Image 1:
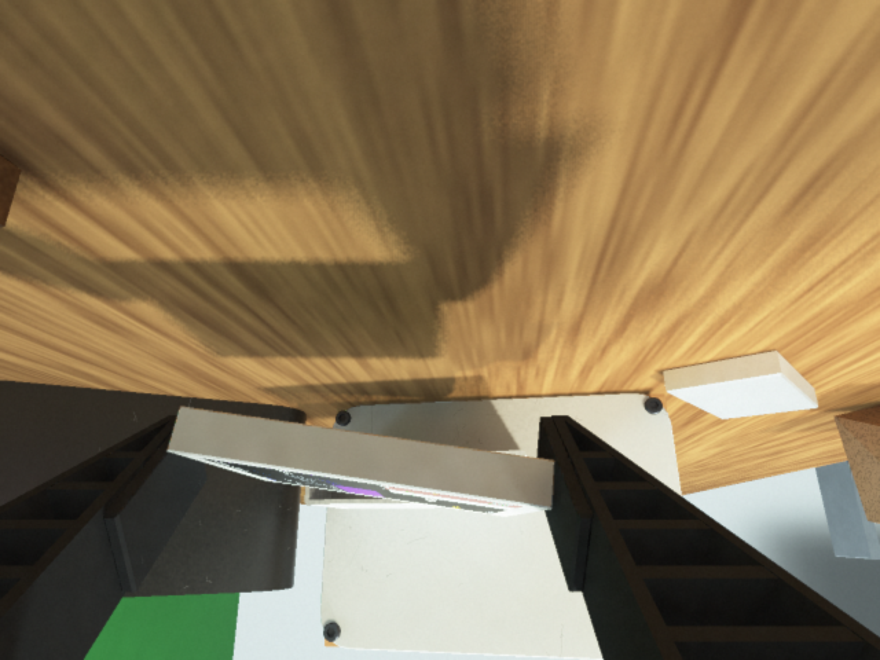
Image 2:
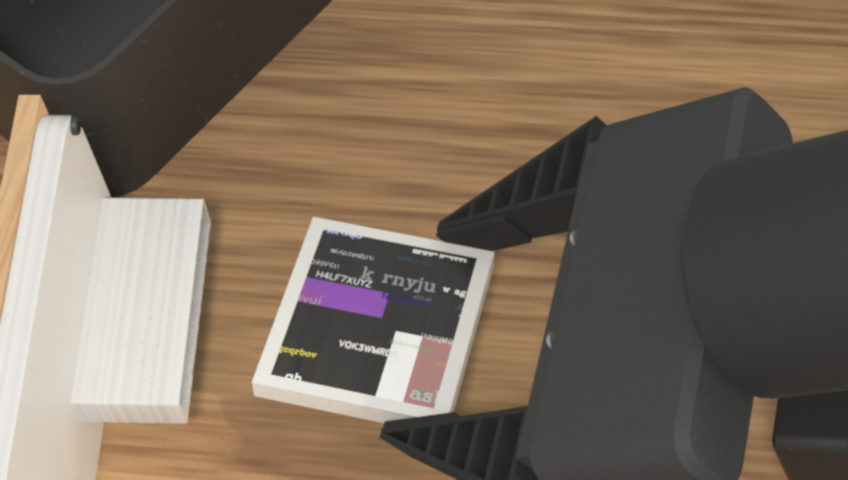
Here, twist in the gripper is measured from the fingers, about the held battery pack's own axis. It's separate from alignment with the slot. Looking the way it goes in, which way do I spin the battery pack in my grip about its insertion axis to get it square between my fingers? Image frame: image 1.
Counterclockwise
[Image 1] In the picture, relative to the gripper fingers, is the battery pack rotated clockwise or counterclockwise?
It's rotated clockwise.
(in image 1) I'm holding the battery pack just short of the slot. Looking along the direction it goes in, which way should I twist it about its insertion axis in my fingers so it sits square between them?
Counterclockwise
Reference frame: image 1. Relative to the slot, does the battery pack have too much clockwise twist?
Yes.
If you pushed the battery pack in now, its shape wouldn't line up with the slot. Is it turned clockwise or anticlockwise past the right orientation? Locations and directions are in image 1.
It's turned clockwise past it.
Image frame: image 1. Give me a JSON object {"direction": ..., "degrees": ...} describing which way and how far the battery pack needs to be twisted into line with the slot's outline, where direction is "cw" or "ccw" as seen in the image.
{"direction": "ccw", "degrees": 8}
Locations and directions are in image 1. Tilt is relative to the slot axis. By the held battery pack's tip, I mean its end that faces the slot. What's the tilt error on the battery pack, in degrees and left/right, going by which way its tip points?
12° left
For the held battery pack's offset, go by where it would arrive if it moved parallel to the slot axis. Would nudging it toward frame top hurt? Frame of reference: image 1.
No
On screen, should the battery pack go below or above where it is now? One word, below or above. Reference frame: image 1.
above
